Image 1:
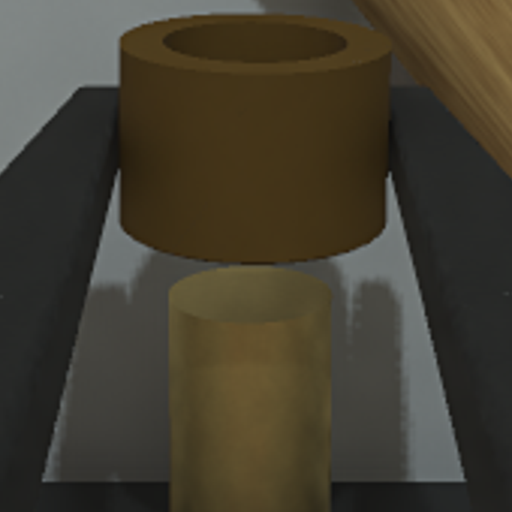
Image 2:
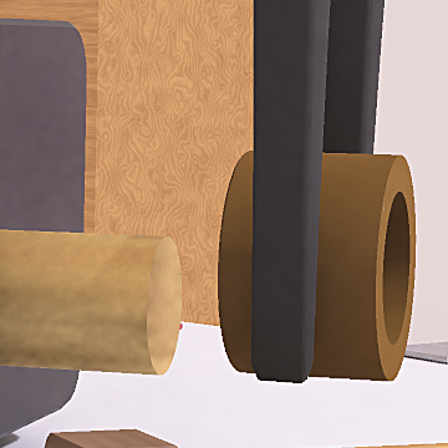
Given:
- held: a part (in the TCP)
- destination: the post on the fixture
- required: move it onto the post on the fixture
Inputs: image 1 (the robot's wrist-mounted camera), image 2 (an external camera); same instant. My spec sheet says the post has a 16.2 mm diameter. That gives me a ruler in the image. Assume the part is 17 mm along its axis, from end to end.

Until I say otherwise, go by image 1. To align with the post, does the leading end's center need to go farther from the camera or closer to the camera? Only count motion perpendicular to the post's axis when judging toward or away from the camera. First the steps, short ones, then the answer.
Image 1: leading end at [252, 220], post at [250, 293]
Image 2: leading end at [244, 261], post at [164, 305]
Let g be the gap along the axis, d the offset away from image 1's camera, and s the offset to the right in image 1
s ≈ 0.2 mm
In image 1 it looks 6.8 mm out along the axis: 0.94 g + 0.35 d = 6.8
In image 2 it looks -5.5 mm across the axis (down is positive): 0.99 d + 0.12 s = -5.5
Solving: g = 9.3 mm, d = -5.6 mm
So: Farther

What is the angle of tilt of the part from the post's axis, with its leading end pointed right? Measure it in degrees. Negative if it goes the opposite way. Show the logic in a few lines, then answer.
Leading end at [252, 220]
10 mm back along its center line: [254, 118]
If it were straight, that would be at [252, 118]
The difference has a component of 1.5 px right
At about 10.66 px/mm, that's 1.5 / 10.66 = 0.1 mm
Its tail end leans asin(0.1 / 10) = 1° that way, so its leading end points left
So: -1
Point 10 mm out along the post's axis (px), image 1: [250, 196]
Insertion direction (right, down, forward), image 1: [0.00, 0.98, 0.20]
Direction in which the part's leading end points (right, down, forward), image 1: [-0.02, 0.98, 0.20]
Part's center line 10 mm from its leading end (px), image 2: [330, 265]
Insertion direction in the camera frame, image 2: [-0.95, -0.04, 0.32]
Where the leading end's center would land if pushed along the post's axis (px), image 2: [165, 258]
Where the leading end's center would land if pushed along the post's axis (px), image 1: [252, 314]

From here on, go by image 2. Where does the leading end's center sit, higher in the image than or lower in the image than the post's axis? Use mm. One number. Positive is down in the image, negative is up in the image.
-5.5
